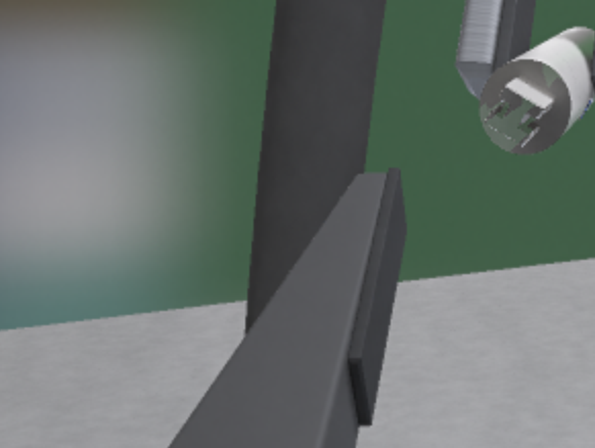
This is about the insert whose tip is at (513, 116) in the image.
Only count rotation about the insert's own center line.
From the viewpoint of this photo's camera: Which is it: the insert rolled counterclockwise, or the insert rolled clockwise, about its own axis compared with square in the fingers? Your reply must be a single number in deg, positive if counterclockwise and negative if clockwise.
-28
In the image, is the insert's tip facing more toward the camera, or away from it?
Toward
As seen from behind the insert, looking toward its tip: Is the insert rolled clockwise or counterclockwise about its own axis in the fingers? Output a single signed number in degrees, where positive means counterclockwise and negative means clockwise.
+28
